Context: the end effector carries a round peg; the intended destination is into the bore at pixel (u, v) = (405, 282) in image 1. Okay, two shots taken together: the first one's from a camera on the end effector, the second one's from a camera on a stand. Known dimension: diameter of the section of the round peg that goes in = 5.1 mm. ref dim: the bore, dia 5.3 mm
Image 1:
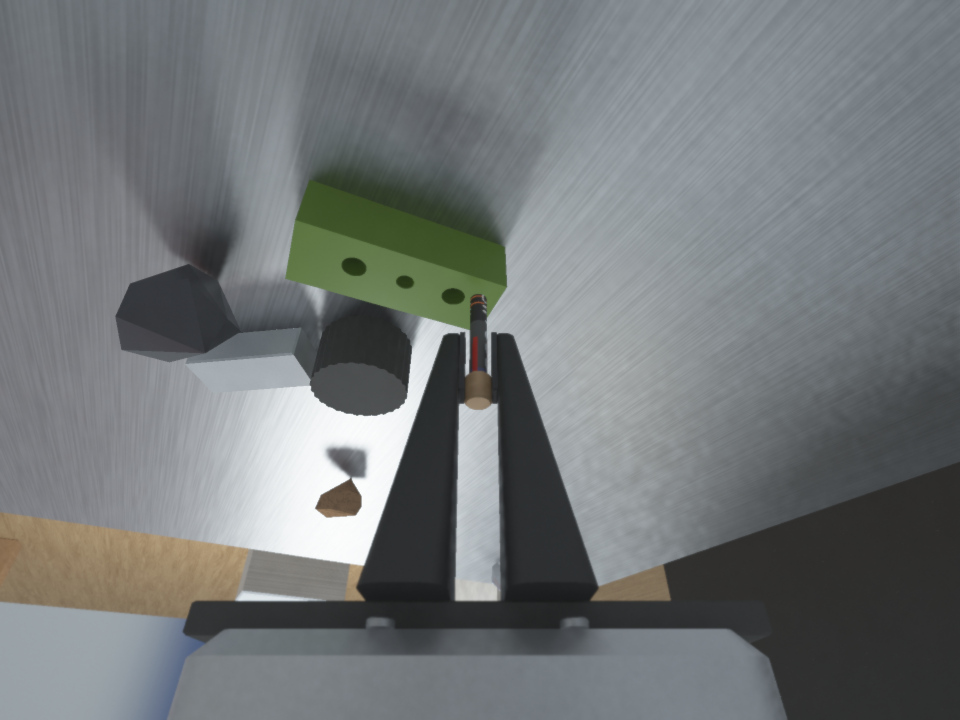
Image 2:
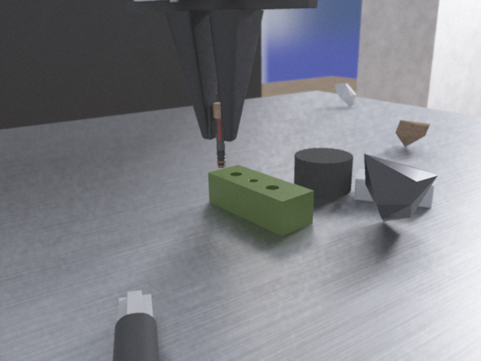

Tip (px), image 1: [478, 299]
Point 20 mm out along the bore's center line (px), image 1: [398, 331]
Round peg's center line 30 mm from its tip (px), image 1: [478, 379]
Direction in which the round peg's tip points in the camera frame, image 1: [0.00, -0.79, 0.61]
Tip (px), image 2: [221, 166]
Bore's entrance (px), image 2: [253, 180]
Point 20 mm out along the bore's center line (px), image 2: [253, 146]
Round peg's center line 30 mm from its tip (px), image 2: [219, 117]
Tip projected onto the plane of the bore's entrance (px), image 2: [221, 173]
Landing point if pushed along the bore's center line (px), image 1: [478, 289]
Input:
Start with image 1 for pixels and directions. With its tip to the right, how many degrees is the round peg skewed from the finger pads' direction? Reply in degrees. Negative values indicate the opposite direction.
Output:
0.0
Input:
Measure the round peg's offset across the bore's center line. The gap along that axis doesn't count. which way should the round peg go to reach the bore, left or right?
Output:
left
